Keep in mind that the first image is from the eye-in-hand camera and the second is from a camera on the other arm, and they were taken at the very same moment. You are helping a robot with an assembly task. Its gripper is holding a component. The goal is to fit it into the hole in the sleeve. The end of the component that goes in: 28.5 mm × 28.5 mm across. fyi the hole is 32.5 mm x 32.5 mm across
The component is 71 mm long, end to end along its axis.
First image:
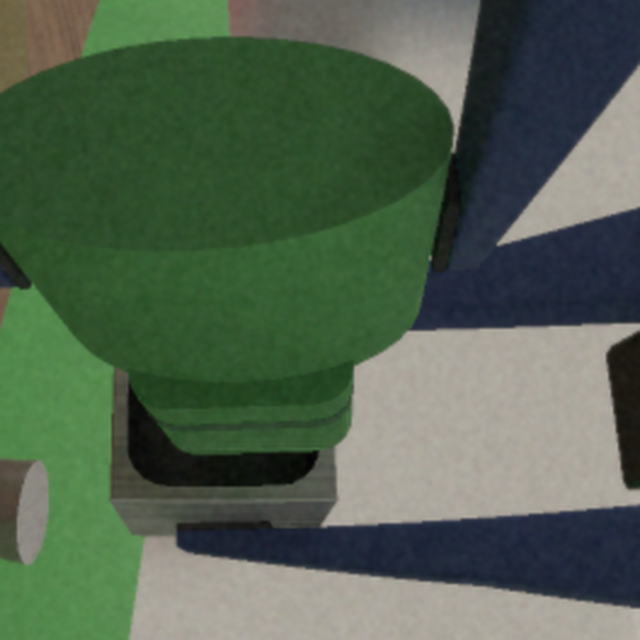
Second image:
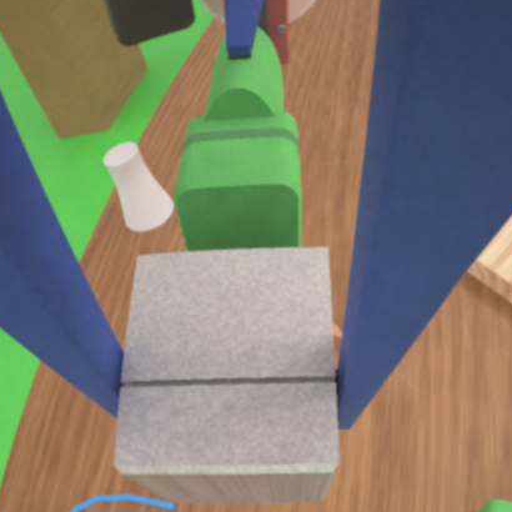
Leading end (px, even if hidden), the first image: [258, 364]
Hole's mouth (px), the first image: [223, 392]
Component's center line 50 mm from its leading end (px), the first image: [220, 233]
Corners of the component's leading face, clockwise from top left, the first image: [173, 286], [341, 279], [348, 446], [171, 452]
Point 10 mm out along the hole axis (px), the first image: [223, 375]
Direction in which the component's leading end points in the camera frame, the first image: [0.03, 0.39, 0.92]
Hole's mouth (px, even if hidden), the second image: [240, 296]
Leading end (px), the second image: [240, 229]
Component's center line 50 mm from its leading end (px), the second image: [246, 117]
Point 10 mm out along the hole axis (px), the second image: [241, 261]
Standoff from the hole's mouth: 15.4 mm
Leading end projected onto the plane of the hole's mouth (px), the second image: [238, 284]
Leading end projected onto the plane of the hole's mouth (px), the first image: [254, 391]
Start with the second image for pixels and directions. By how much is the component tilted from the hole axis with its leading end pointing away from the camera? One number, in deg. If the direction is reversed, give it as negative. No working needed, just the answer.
-7
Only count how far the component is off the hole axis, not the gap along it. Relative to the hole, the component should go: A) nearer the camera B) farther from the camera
B
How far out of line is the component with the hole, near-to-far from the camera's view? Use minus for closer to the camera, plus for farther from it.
-5.4 mm
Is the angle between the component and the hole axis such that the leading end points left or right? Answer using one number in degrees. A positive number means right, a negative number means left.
0
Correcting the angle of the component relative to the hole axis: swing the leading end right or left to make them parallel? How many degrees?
0 deg
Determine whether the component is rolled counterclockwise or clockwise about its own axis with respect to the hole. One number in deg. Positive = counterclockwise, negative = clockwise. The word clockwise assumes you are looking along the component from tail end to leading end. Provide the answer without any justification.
0
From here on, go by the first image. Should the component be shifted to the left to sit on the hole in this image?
Yes
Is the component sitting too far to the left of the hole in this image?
No
